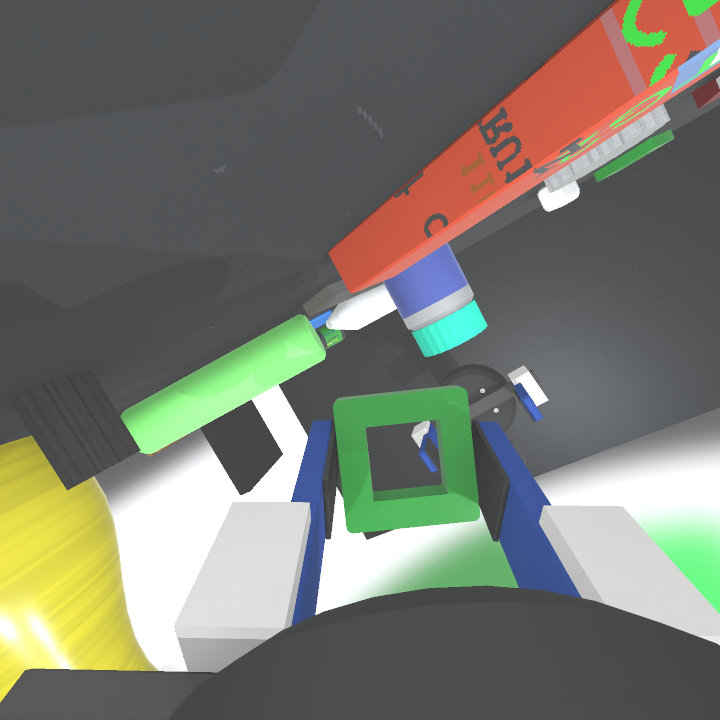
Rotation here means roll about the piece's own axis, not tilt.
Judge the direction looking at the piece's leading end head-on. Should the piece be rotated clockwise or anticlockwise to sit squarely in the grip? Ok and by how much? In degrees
7° anticlockwise

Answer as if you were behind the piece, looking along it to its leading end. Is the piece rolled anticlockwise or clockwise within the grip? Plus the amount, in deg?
7° anticlockwise
